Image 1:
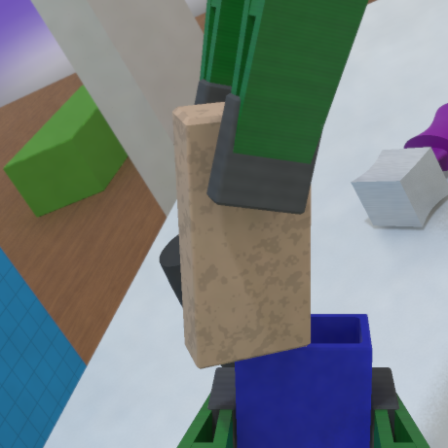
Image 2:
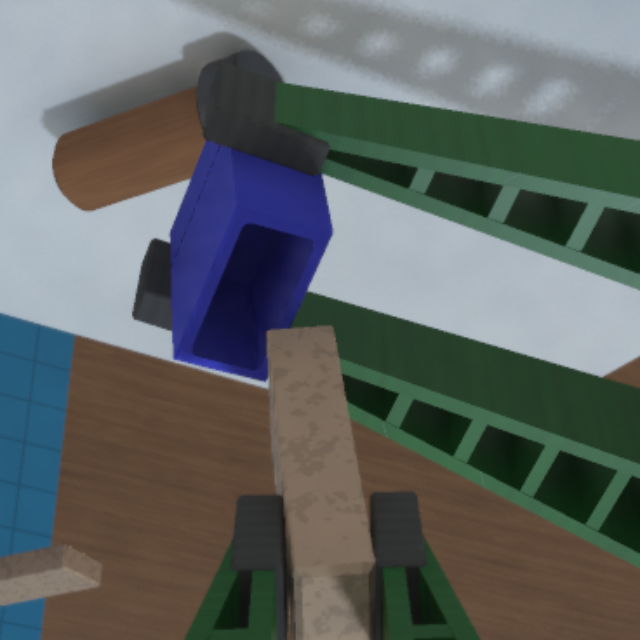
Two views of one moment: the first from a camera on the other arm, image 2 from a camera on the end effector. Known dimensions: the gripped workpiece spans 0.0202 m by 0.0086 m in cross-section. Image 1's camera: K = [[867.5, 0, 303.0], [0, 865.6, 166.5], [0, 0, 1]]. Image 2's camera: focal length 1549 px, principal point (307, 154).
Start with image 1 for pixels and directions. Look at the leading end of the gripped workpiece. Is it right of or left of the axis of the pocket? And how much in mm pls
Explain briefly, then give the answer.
Tip at (247, 347), pocket at (303, 329)
Gap along the axis ≈ 2.5 mm
Pushed straight in, it lands at (248, 360)
Its miss has a component of 55.6 px left
Scale that way ≈ 5.61 px/mm
Offset = 55.6 / 5.61 = 9.9 mm
Answer: 9.9 mm left
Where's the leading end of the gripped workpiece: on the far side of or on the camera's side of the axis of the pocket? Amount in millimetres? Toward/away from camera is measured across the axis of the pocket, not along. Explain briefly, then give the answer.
Image 1: tip at (247, 347), pocket at (303, 329)
Image 2: tip at (301, 387), pocket at (251, 298)
Let g be the gap along the axis, d the offset away from image 1's camera, and s the offset to the right in image 1
s ≈ -9.9 mm
In image 1 it looks -2.9 mm out along the axis: 0.86 g + 0.5 d + 0.02 s = -2.9
In image 2 it looks 5.2 mm across the axis (right is positive): -0.92 d + 0.39 s = 5.2
Solving: g = 2.6 mm, d = -9.8 mm
Answer: 9.8 mm to the camera's side
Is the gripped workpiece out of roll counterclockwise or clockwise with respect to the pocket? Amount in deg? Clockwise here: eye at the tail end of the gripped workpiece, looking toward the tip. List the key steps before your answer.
Across its tip, its midline runs from (194, 358) to (298, 336)
Matched to the pocket, that would run from (192, 347) to (302, 347)
So it's rolled about 22° counterclockwise
Answer: 22 degrees counterclockwise
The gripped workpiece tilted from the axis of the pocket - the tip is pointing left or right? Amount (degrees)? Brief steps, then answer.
Tip at (247, 347)
20 mm back along its center line: (245, 241)
If it were straight, that would be at (245, 241)
The difference has a component of 0.0 px right
At about 6.1 px/mm, that's 0.0 / 6.1 = 0.0 mm
Its tail end leans asin(0.0 / 20) = 0° that way
Answer: 0 degrees
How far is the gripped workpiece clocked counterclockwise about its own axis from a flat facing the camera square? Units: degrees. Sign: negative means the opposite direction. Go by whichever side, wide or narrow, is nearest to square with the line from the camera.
18
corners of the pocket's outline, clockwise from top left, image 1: (247, 316), (359, 316), (363, 343), (243, 343)
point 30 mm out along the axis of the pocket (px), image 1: (303, 177)
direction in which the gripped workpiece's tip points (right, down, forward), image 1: [0.00, 0.94, 0.34]
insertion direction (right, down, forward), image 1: [0.00, 0.94, 0.34]
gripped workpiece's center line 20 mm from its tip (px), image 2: (316, 492)
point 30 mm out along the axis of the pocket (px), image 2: (268, 454)
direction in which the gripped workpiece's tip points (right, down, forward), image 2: [-0.09, -0.49, 0.87]
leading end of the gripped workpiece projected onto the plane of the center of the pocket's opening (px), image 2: (299, 375)
